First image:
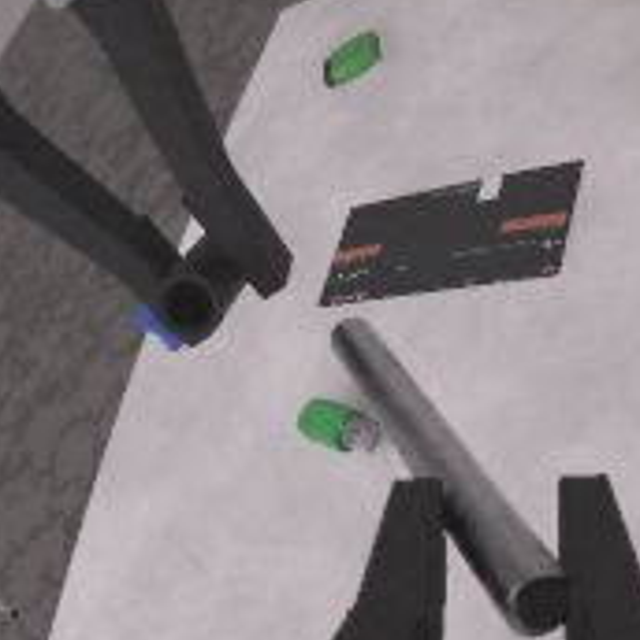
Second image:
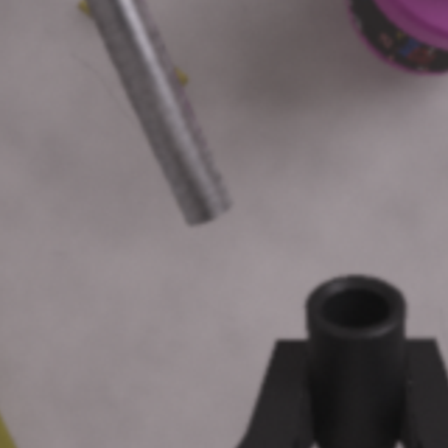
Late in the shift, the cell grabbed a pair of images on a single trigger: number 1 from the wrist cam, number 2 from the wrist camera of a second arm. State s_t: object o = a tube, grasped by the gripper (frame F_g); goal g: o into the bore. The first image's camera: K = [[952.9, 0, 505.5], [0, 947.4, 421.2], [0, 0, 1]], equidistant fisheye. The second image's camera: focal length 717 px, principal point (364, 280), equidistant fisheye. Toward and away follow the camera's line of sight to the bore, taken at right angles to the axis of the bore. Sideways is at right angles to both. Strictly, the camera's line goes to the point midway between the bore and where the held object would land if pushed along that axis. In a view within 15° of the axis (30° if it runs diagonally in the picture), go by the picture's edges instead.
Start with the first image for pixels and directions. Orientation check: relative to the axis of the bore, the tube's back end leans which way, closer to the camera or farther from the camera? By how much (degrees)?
14° closer
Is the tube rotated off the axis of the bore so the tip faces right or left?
left
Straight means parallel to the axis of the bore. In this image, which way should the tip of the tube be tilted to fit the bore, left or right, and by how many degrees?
Right, 15 degrees
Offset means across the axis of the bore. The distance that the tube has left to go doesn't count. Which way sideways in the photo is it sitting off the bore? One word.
right
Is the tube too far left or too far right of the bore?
right
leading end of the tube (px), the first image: (352, 338)
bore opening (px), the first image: (187, 307)
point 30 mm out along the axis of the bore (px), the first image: (134, 379)
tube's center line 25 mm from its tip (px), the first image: (387, 389)
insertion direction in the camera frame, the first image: [-0.02, -0.48, 0.88]
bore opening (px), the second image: (355, 302)
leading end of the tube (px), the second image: (209, 213)
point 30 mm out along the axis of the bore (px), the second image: (354, 88)
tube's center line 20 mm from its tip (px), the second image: (158, 99)
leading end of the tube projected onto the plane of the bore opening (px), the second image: (210, 221)
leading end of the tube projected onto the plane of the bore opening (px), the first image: (353, 335)
